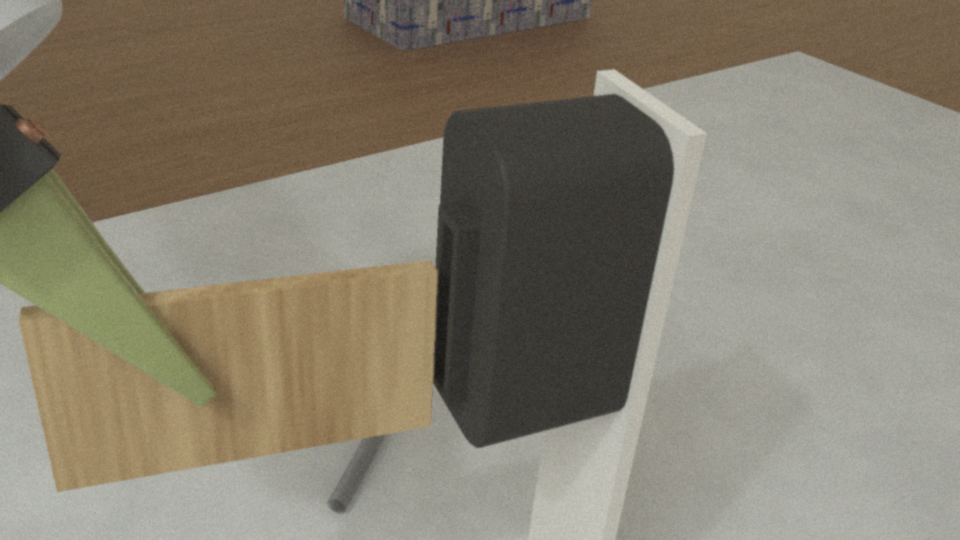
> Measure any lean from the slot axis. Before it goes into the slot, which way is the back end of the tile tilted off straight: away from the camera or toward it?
The back end is tilted 3° away from the camera.

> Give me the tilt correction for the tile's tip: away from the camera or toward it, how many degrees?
Away from the camera, 3°

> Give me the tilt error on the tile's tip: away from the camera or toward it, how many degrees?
Toward the camera, 3°

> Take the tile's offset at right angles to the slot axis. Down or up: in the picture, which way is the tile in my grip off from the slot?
down

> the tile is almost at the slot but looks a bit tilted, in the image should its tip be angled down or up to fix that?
its tip should be angled up.

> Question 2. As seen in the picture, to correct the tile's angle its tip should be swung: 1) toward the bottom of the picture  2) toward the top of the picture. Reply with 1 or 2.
2

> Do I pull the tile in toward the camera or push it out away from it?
Pull it in toward the camera, 7.4 mm.
